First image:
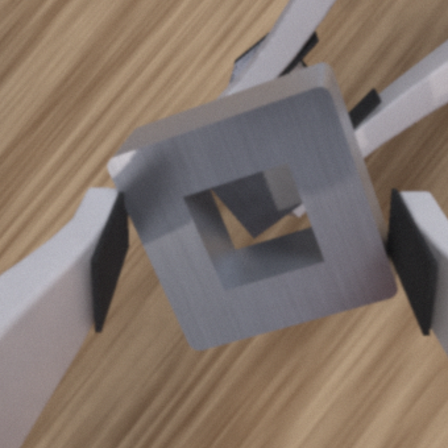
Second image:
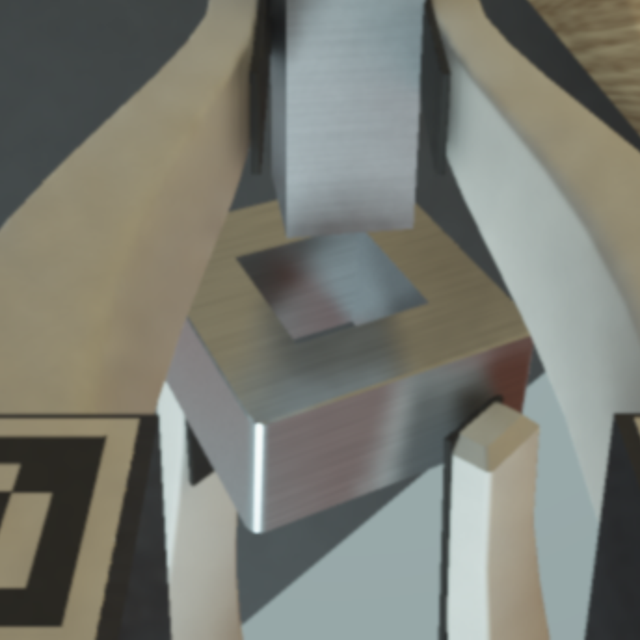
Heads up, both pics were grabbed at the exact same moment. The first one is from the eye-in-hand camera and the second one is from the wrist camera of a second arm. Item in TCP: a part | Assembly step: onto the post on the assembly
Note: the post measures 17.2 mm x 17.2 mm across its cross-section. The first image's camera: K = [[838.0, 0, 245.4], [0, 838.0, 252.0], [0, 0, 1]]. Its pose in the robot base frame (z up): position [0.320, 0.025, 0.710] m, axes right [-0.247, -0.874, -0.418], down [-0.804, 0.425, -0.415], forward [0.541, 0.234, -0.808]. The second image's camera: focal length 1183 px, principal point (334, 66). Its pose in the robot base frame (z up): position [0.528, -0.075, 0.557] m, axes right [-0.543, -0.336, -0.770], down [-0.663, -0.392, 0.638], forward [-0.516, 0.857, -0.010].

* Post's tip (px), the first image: (259, 188)
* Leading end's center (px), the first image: (263, 192)
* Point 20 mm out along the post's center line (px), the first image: (256, 222)
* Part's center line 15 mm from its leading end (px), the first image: (256, 221)
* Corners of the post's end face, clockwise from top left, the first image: (204, 182), (266, 134), (315, 194), (254, 239)
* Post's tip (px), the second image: (339, 200)
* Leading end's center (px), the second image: (330, 279)
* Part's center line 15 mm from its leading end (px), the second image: (325, 361)
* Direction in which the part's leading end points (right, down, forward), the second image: [0.05, -0.88, -0.46]
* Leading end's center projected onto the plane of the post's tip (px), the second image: (331, 211)
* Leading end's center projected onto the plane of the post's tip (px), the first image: (265, 175)
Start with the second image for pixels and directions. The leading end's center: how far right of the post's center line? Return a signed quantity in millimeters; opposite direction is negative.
-1.1
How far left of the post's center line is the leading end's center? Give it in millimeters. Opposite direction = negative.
1.1
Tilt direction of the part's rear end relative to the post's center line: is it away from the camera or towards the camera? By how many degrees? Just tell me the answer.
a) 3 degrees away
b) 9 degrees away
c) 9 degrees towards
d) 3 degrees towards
a
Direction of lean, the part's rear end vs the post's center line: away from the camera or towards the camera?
Away
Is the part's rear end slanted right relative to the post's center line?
No
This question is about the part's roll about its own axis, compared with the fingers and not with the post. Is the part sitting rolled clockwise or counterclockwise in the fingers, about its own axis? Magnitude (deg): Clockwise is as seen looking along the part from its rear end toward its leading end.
Counterclockwise, 22 degrees
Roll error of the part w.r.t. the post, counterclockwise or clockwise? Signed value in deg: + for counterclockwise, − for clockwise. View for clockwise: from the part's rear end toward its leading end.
-18
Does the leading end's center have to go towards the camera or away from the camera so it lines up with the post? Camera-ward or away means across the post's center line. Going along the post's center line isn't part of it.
Away
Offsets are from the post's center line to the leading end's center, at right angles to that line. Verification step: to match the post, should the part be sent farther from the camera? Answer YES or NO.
YES
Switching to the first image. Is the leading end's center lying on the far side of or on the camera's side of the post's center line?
Camera's side
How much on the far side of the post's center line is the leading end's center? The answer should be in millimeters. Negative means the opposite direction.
-3.1
